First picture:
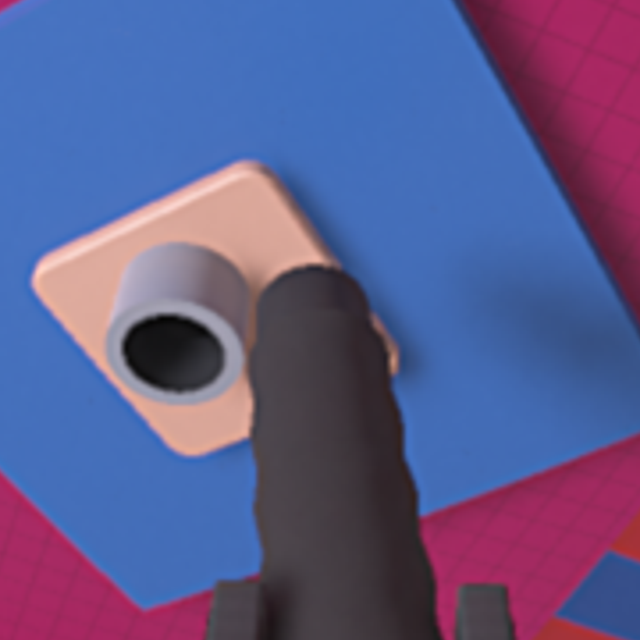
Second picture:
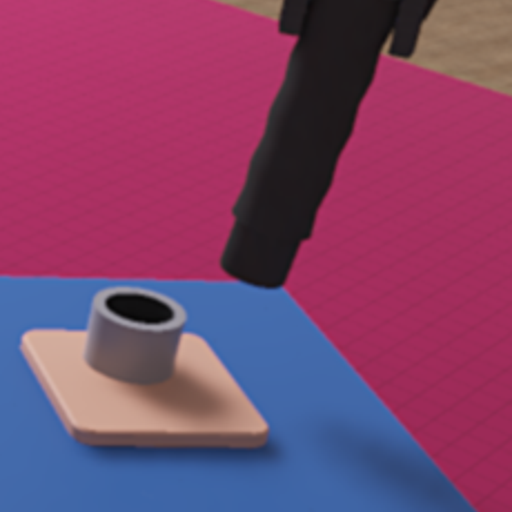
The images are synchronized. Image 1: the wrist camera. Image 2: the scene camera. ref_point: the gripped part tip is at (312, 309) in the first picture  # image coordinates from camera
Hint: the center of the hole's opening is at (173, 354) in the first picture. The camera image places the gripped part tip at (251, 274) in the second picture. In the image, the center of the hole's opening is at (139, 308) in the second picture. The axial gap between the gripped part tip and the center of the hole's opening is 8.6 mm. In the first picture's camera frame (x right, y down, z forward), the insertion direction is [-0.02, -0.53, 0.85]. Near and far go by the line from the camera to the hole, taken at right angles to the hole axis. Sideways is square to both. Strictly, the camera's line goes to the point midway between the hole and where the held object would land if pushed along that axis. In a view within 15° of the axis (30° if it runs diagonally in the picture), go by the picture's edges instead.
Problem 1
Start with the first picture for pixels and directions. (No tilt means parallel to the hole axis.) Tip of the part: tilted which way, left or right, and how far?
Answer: 6° to the left
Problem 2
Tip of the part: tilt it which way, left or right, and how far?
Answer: 6° to the right
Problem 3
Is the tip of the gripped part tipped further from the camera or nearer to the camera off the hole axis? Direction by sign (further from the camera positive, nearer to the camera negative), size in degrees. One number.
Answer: 5
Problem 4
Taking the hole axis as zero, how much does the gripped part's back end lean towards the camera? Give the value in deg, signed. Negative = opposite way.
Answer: 5
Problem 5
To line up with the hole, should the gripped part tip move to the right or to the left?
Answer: left
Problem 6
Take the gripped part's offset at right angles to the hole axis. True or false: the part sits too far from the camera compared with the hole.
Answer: False
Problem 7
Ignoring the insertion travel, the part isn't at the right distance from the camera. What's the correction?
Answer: Move it farther from the camera.
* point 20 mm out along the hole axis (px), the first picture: (156, 441)
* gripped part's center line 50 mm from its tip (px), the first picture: (342, 554)
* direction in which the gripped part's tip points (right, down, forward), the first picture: [-0.13, -0.47, 0.87]
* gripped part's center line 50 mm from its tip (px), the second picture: (322, 89)
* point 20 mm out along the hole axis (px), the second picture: (155, 235)
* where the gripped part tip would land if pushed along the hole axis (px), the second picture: (243, 304)
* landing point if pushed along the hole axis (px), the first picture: (314, 273)
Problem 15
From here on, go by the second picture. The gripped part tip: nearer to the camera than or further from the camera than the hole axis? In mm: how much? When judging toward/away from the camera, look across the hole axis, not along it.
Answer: further, 15.4 mm
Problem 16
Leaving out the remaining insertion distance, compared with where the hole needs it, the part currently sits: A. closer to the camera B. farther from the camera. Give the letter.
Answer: B
